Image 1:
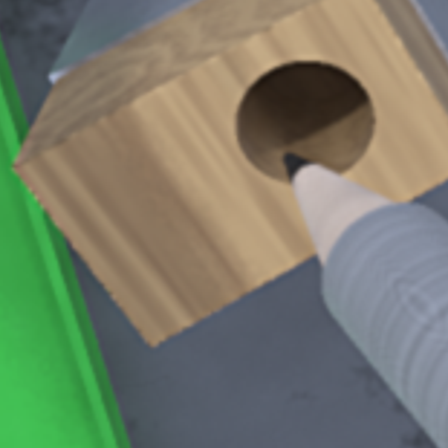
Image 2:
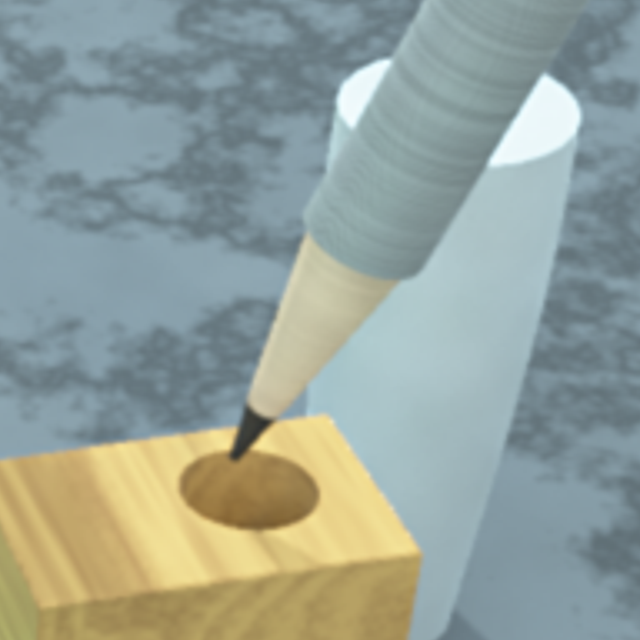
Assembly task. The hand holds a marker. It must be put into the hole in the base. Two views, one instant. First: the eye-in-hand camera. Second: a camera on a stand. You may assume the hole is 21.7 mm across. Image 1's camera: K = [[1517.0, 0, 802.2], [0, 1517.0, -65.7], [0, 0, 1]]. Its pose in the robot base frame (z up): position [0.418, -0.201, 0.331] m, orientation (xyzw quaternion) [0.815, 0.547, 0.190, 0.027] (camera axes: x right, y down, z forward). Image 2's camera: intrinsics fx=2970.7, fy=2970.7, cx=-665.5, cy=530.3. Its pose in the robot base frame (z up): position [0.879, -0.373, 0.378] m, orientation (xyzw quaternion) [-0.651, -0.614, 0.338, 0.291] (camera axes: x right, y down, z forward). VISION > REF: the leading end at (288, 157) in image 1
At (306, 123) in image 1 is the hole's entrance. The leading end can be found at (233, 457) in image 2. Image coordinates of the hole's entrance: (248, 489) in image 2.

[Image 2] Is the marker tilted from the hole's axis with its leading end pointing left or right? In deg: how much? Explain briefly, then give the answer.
Leading end at (233, 457)
50 mm back along its center line: (381, 209)
If it were straight, that would be at (267, 181)
The difference has a component of 116.9 px right
At about 7.2 px/mm, that's 116.9 / 7.2 = 16.2 mm
Its tail end leans asin(16.2 / 50) = 19° that way, so its leading end points left
Answer: Left, 19 degrees
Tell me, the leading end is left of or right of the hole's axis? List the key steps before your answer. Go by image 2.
Leading end at (233, 457), hole at (248, 489)
Gap along the axis ≈ 7.6 mm
Pushed straight in, it lands at (229, 496)
Its miss has a component of 18.4 px left
Scale that way ≈ 6.6 px/mm
Offset = 18.4 / 6.6 = 2.8 mm
Answer: Left
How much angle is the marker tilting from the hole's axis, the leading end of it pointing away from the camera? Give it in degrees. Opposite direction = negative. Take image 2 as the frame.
+1
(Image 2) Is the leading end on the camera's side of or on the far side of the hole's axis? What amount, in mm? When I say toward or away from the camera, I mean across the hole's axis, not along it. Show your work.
Image 2: leading end at (233, 457), hole at (248, 489)
Image 1: leading end at (288, 157), hole at (306, 123)
Let g be the gap along the axis, d the offset away from image 2's camera, and s the offset to the right in image 2
s ≈ -2.8 mm
In image 2 it looks 4.7 mm out along the axis: 0.81 g + 0.59 d = 4.7
In image 1 it looks 5.5 mm out along the axis: 0.36 g - 0.92 d - 0.15 s = 5.5
Solving: g = 7.6 mm, d = -2.5 mm
Answer: Camera's side, 2.5 mm
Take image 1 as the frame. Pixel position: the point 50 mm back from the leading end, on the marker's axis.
(406, 284)
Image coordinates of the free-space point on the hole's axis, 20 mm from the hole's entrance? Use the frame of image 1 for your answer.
(303, 171)
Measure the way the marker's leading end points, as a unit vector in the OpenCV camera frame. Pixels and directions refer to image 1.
[-0.58, -0.22, 0.79]
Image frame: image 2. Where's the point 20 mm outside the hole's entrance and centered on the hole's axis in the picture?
(261, 385)
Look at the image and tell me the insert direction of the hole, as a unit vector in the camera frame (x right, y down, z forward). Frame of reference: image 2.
[0.08, 0.79, 0.60]
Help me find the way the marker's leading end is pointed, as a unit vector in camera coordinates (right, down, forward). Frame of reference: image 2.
[-0.22, 0.70, 0.67]
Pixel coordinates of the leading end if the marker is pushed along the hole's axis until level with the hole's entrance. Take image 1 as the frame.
(289, 139)
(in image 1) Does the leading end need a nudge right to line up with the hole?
Yes
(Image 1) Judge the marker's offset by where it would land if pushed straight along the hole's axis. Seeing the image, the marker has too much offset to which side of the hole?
The left
